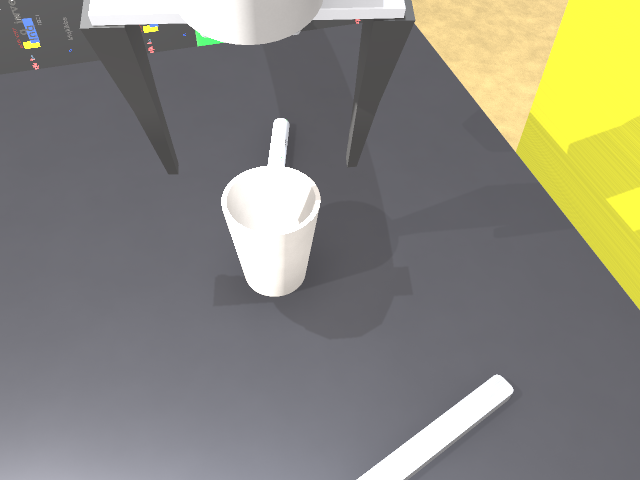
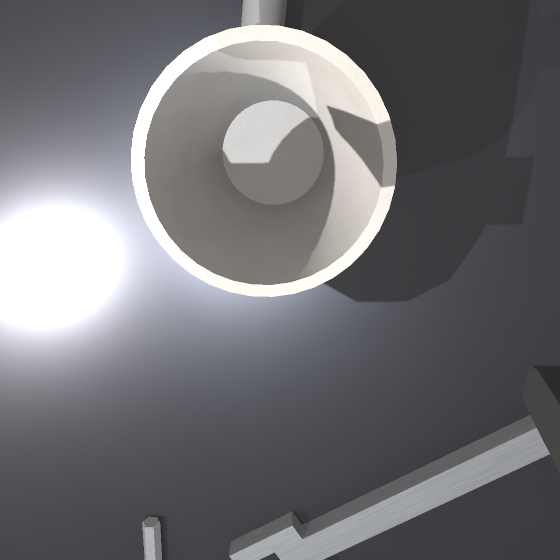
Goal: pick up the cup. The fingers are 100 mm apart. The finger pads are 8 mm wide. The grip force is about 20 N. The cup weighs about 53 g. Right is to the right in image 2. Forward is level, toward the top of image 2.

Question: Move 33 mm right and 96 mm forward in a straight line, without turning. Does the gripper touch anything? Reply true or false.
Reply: false
